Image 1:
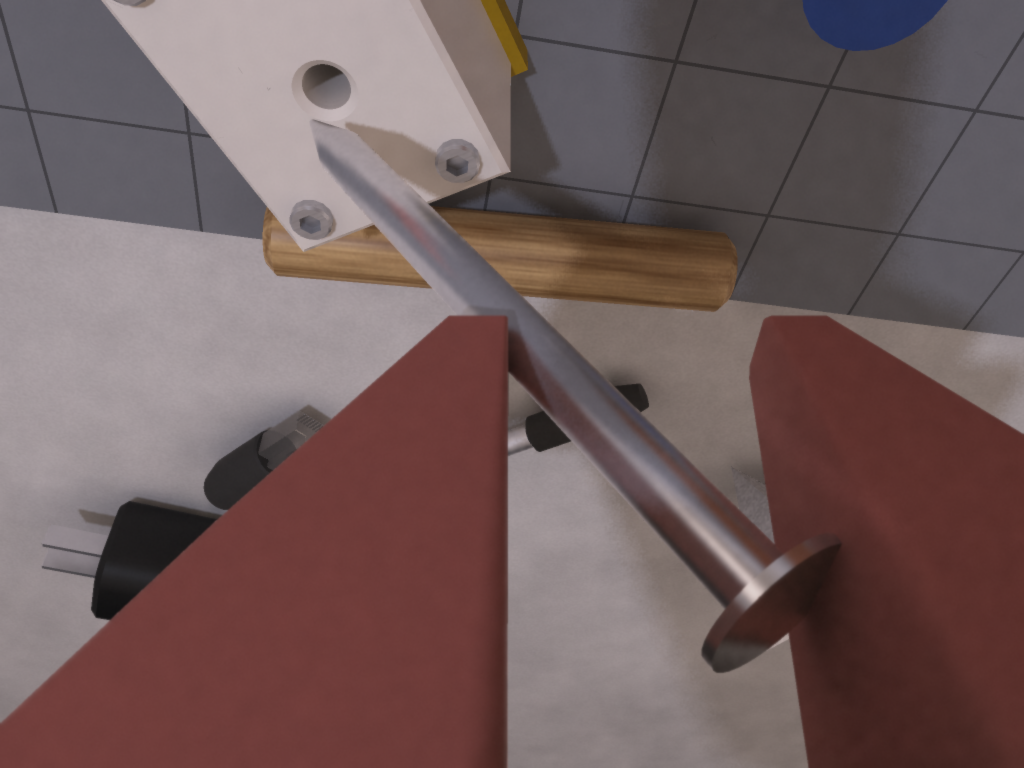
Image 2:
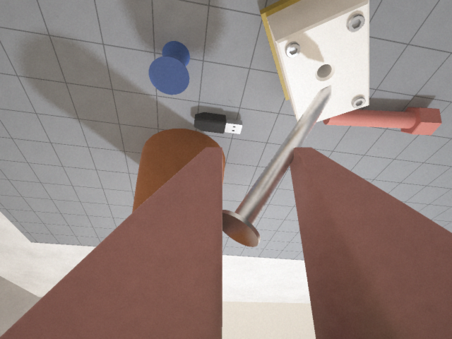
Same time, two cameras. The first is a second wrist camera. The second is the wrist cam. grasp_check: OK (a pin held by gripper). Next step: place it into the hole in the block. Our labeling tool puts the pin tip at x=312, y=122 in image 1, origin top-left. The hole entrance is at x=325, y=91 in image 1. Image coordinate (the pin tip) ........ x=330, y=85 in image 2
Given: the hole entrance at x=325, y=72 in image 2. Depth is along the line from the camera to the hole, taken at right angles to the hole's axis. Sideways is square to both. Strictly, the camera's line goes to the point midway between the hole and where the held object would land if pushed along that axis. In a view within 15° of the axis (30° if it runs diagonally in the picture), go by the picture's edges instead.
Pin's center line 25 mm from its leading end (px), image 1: x=410, y=224
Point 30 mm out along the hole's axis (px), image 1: x=283, y=235
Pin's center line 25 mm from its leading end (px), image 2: x=310, y=116
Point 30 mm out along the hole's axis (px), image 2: x=349, y=111
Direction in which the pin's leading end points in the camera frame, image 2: [0.54, -0.64, 0.55]
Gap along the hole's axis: 9.7 mm
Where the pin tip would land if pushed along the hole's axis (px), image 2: x=323, y=74
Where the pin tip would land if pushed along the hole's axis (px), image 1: x=324, y=82

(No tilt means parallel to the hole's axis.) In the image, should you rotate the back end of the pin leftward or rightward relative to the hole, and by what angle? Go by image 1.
Leftward, 29°

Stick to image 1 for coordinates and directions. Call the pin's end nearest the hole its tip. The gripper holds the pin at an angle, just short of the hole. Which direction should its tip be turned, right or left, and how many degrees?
Right, 29 degrees

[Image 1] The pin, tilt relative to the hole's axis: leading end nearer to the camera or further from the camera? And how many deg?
16° further

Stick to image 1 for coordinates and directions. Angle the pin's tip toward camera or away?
toward

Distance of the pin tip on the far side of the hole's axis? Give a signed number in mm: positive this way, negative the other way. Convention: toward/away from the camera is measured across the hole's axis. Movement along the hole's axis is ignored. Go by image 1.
-1.2

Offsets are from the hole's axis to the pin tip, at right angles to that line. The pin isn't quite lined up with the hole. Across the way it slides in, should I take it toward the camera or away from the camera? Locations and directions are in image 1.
away
